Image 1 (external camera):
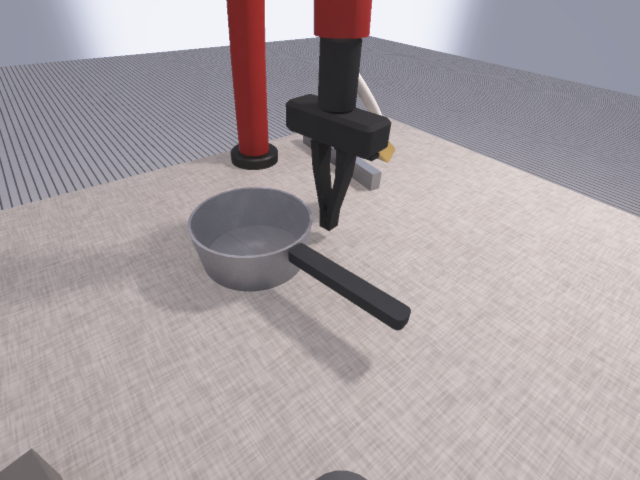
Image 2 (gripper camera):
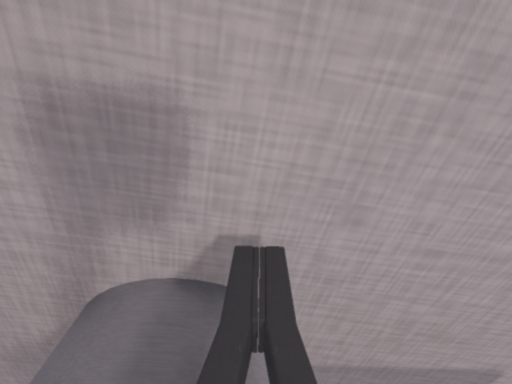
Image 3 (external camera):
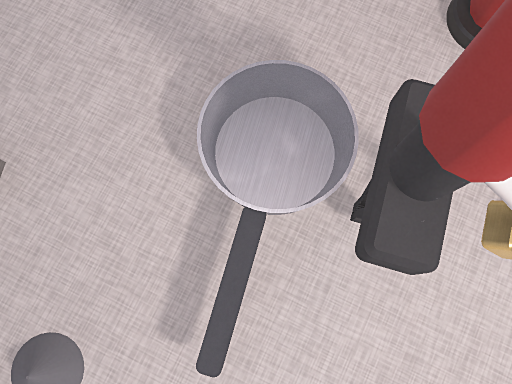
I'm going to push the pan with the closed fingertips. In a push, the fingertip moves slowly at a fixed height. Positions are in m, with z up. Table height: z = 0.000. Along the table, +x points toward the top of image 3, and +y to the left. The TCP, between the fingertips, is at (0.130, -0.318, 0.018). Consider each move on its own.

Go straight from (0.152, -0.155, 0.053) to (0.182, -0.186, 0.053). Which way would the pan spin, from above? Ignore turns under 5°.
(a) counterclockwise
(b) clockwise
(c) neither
b

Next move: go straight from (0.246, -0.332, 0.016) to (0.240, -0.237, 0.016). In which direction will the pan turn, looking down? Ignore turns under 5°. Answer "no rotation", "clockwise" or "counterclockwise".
counterclockwise

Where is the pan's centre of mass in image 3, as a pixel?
(273, 155)

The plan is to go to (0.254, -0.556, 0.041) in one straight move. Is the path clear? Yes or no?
Yes

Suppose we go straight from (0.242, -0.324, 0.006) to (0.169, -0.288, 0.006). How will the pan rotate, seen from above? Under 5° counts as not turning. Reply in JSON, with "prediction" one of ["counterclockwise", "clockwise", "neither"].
{"prediction": "clockwise"}

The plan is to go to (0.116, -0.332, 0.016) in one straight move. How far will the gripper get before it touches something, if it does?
All the way

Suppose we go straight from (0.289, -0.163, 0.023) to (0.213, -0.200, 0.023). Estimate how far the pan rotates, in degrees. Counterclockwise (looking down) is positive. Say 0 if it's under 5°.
12

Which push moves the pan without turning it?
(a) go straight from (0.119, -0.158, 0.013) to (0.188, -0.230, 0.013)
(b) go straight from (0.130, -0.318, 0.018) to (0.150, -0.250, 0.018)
(a)

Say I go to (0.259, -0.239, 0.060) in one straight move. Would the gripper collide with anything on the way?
Yes
